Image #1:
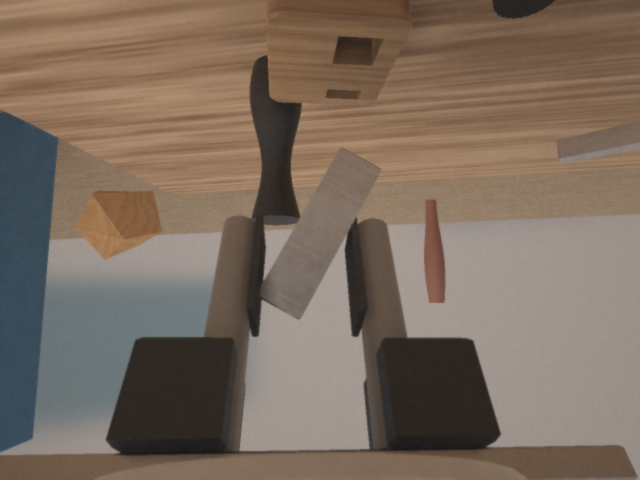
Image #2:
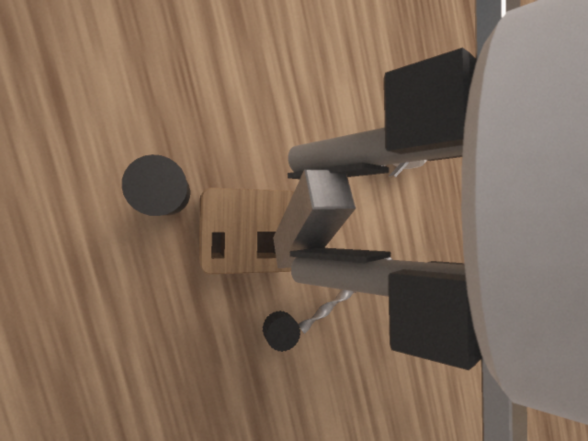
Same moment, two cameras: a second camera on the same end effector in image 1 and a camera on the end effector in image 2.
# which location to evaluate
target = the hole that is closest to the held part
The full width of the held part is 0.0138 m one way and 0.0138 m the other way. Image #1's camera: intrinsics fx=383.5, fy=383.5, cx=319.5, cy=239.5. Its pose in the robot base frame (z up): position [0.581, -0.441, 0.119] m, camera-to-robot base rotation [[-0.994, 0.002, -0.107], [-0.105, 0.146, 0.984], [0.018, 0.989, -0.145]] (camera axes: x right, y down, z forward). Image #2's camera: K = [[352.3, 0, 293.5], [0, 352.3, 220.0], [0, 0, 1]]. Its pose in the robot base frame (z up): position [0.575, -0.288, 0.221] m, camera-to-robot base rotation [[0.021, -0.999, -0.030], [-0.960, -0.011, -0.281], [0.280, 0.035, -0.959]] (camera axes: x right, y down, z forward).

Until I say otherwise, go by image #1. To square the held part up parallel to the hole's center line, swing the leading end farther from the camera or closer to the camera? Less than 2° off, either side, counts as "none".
closer
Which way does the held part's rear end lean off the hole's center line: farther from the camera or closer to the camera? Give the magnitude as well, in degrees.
closer, 6.4°
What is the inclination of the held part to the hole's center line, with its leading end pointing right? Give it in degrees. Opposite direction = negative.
29.1
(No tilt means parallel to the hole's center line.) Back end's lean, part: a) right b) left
b
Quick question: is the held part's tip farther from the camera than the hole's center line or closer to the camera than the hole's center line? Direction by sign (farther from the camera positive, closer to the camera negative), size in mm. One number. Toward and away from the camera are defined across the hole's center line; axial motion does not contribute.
-0.6
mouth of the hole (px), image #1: (356, 51)
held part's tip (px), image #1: (357, 165)
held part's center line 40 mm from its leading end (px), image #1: (294, 278)
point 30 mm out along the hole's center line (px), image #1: (359, 139)
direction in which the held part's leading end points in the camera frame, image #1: [0.48, -0.86, 0.17]
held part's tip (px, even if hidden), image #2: (291, 252)
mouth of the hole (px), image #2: (270, 245)
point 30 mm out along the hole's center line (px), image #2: (285, 251)
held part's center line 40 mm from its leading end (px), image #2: (320, 204)
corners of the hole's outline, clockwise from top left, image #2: (257, 231), (283, 231), (283, 258), (256, 258)
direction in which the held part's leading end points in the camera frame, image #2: [-0.24, 0.47, 0.85]
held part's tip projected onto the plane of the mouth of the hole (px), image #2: (271, 243)
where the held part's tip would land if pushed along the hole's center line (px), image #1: (354, 50)
